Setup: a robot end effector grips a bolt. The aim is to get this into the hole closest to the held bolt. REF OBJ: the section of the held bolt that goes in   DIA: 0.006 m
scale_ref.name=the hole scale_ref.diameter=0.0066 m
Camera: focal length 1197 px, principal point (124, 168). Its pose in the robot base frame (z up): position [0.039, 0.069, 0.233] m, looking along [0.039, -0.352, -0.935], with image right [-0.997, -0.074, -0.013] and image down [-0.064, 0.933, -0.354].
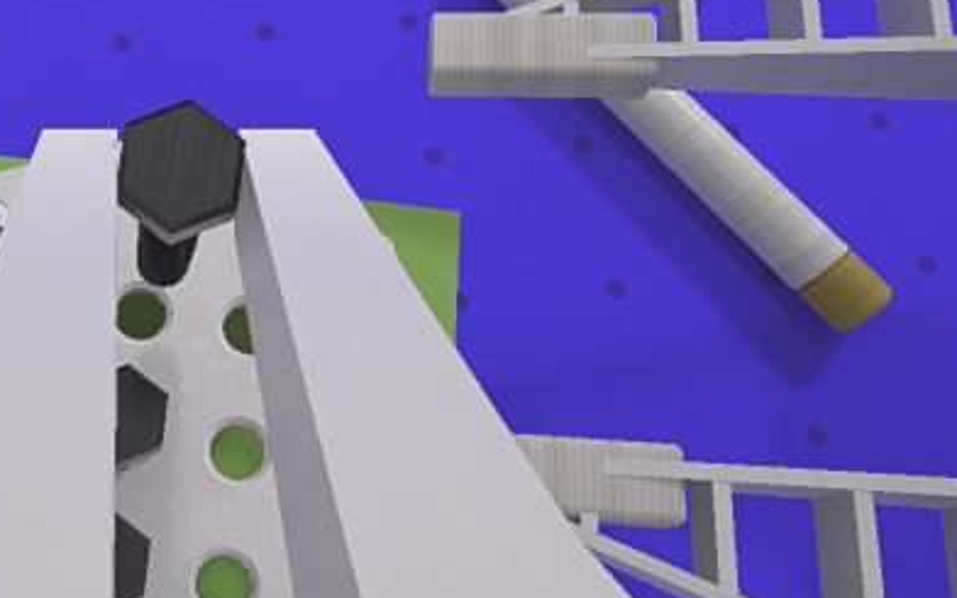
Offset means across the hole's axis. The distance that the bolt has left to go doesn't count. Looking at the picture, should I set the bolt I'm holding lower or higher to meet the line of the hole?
lower

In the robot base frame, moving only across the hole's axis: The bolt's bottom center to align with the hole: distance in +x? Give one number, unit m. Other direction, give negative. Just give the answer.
0.002

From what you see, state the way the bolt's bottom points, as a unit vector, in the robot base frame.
[0.02, -0.11, -0.99]

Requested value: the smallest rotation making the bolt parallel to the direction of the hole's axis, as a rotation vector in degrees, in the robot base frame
[7, 1, 0]

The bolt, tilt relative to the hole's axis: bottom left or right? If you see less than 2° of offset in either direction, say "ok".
ok

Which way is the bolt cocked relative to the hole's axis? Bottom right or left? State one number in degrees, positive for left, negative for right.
1

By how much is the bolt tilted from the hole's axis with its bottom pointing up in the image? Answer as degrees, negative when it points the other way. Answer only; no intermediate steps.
7

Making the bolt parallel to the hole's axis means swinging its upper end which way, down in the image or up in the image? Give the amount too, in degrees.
Up, 7°

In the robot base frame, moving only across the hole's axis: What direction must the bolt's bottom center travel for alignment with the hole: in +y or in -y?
+y

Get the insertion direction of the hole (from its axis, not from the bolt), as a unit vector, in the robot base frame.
[0.00, 0.00, -1.00]
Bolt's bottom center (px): (163, 261)
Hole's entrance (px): (139, 312)
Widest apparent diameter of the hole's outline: 54 px
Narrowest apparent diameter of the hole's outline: 52 px
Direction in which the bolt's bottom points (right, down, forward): [0.00, 0.24, 0.97]
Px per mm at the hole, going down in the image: 8.0

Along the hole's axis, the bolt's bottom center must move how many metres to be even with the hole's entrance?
Hard to tell when looking along the axis: roughly 0.012 to 0.027 m. A look from the side would help.
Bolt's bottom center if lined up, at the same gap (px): (139, 278)
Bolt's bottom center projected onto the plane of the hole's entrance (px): (161, 297)
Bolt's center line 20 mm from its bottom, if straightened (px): (166, 202)
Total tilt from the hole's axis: 7°
